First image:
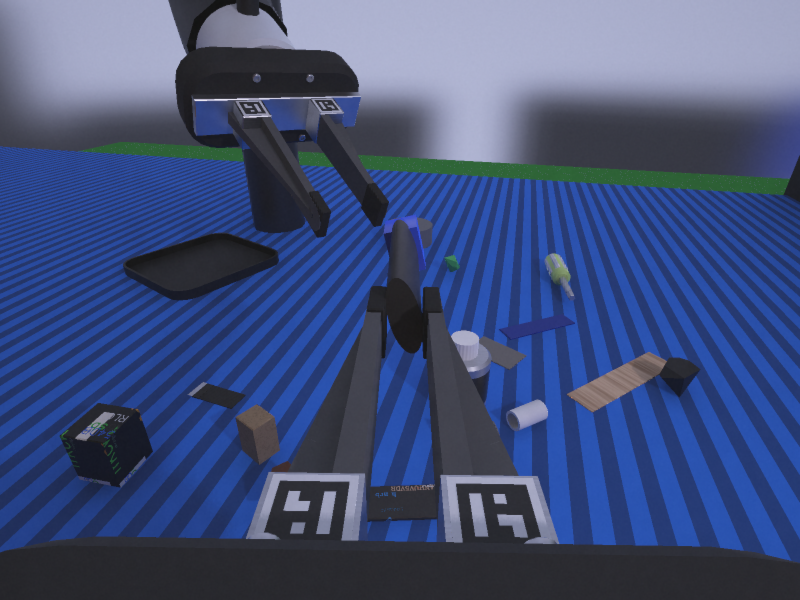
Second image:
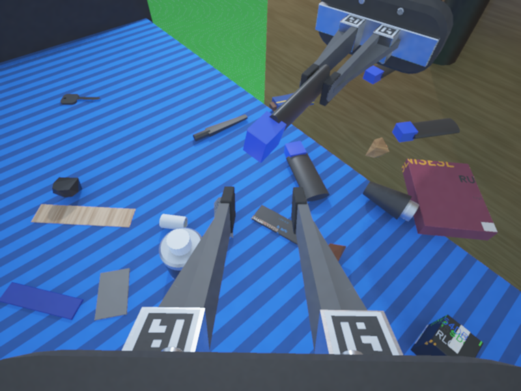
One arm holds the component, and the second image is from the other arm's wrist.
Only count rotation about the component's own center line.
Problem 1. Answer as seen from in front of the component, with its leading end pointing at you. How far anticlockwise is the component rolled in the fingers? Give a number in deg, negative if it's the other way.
-13
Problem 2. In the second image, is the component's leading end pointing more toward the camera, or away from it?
toward
